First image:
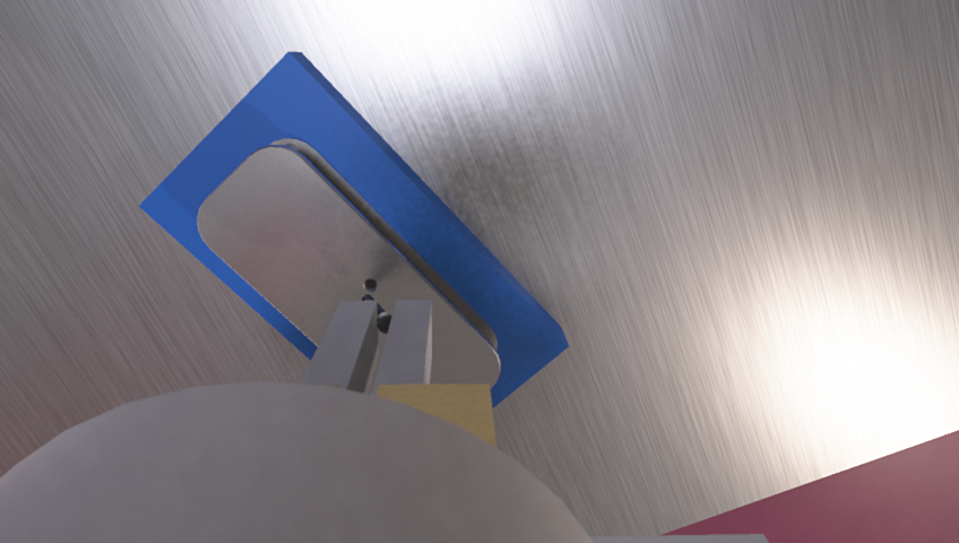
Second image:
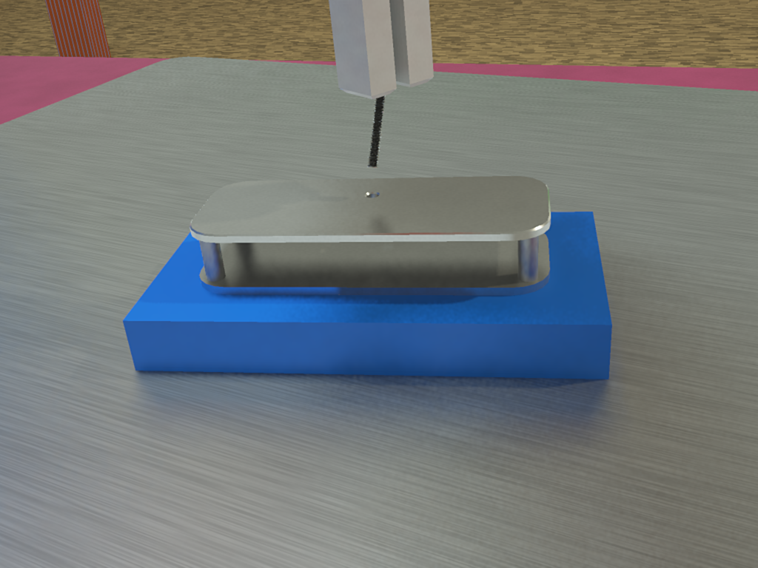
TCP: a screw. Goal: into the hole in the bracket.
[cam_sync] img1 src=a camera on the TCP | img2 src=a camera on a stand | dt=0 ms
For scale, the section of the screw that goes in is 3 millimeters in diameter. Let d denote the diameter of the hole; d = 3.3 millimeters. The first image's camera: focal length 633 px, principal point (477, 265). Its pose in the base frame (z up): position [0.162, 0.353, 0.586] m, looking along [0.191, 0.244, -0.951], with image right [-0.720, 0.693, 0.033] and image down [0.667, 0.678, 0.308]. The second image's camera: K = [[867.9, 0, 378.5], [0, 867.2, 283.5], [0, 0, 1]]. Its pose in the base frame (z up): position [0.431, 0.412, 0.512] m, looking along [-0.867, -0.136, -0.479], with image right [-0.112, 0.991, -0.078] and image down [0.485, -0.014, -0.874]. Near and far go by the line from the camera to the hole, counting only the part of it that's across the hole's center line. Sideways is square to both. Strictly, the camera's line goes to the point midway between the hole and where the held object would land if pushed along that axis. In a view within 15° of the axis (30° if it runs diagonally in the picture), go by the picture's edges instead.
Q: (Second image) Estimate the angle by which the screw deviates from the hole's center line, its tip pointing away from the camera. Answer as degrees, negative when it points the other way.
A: -17

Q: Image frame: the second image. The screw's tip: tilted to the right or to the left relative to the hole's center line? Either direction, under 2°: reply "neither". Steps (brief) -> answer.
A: Tip at (372, 167)
10 mm back along its center line: (376, 128)
If it were straight, that would be at (369, 130)
The difference has a component of 7.8 px to the right
At about 3.88 px/mm, that's 7.8 / 3.88 = 2.0 mm
Its back end leans asin(2.0 / 10) = 12° that way, so its tip points to the left
Final answer: left

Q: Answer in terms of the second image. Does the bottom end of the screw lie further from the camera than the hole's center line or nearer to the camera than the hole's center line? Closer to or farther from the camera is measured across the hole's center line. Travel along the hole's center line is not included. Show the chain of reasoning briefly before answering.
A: The second image: tip at (372, 167), hole at (372, 194)
The first image: tip at (367, 299), hole at (370, 285)
Let g be the gap along the axis, d the offset away from the second image's camera, and s the offset to the right in the second image
s ≈ 0.7 mm
In the second image it looks 7.1 mm out along the axis: 0.92 g + 0.39 d = 7.1
In the first image it looks 3.7 mm out along the axis: 0.36 g - 0.9 d + 0.25 s = 3.7
Solving: g = 8.0 mm, d = -0.7 mm
Final answer: nearer
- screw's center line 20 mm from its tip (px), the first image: (384, 320)
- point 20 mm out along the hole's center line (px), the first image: (360, 313)
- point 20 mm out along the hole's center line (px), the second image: (365, 122)
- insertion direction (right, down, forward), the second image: [0.08, 0.87, 0.48]
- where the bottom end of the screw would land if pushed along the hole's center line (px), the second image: (374, 195)
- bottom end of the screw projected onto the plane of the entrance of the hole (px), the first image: (370, 288)

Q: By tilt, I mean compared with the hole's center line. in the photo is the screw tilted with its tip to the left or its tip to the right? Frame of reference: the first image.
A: left

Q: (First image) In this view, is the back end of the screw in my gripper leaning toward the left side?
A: No
